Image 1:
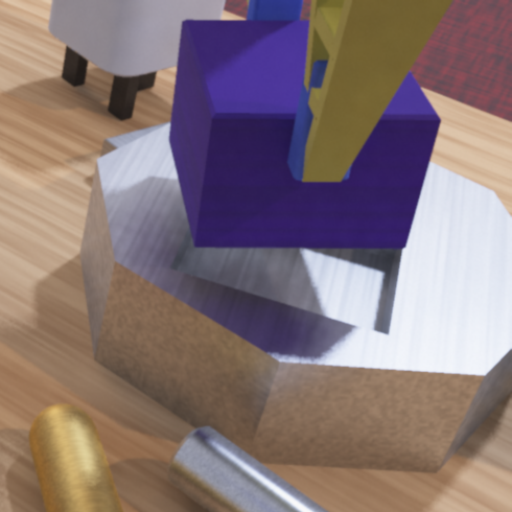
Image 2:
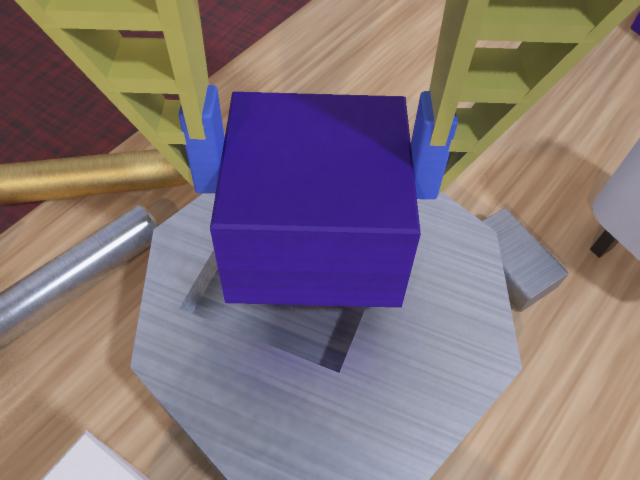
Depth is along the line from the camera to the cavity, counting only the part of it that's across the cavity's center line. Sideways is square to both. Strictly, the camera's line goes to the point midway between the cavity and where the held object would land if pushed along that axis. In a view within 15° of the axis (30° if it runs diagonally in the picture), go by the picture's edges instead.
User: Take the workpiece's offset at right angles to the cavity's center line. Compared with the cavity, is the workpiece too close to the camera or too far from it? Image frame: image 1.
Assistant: Too far
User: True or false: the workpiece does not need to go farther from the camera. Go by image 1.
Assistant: True
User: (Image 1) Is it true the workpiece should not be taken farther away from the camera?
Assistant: Yes
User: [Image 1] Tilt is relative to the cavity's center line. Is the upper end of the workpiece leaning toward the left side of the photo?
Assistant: Yes
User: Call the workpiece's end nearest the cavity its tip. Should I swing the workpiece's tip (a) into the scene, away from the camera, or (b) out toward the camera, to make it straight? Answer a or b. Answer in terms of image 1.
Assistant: b
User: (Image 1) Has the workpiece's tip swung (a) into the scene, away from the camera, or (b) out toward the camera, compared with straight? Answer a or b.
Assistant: a
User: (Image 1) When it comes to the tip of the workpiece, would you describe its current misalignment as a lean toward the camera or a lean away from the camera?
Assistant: Away
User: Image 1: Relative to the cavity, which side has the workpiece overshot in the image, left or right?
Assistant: Left
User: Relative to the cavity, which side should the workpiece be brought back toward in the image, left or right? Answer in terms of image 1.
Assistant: Right
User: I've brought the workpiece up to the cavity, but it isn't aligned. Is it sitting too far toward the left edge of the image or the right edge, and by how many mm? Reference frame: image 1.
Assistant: The left edge, 6.2 mm
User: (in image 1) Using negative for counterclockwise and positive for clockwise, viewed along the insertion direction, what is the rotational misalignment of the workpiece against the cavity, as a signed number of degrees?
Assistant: -21.2°
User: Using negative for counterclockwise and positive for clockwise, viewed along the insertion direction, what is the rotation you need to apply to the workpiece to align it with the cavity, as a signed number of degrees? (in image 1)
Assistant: +21.2°
